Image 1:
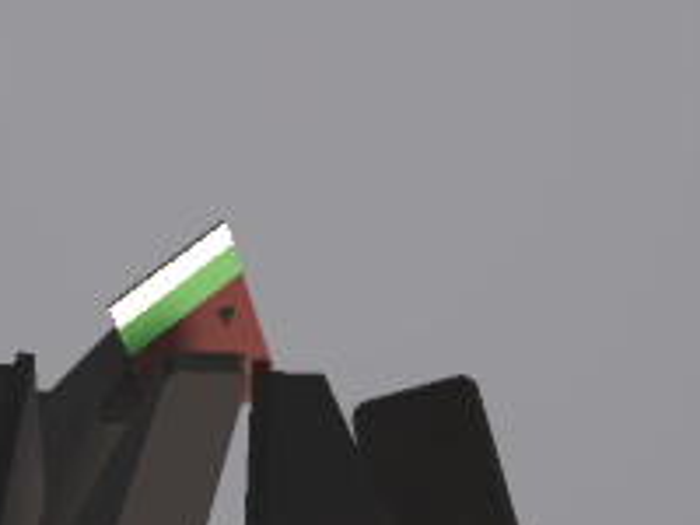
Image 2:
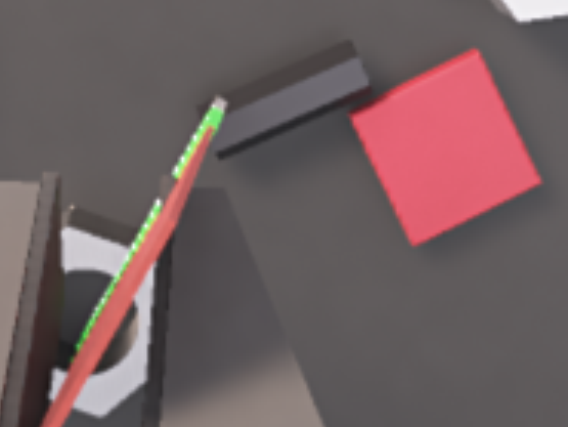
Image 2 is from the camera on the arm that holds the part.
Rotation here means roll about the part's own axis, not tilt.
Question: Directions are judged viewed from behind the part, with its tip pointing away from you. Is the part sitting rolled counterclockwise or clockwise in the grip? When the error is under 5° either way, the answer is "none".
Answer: Clockwise

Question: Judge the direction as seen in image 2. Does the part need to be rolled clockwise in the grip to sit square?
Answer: No
